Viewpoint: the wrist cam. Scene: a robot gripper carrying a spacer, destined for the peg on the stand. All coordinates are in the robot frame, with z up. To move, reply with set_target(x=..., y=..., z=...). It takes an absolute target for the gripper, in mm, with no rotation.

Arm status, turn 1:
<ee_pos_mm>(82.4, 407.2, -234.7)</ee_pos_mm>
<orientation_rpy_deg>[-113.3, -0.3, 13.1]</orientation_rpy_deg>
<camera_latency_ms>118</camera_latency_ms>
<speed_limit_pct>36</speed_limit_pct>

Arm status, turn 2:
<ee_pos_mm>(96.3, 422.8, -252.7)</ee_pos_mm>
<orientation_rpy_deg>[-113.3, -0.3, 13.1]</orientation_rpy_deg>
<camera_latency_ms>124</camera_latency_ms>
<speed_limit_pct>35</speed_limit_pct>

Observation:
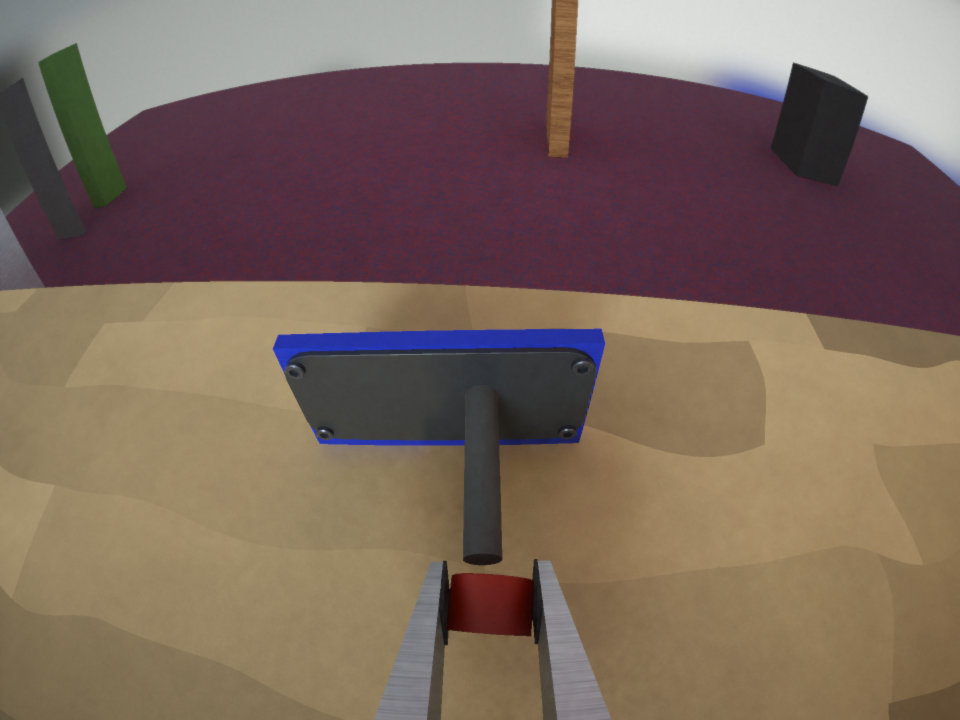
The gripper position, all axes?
(96.3, 422.8, -252.7)
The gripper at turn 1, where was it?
(82.4, 407.2, -234.7)
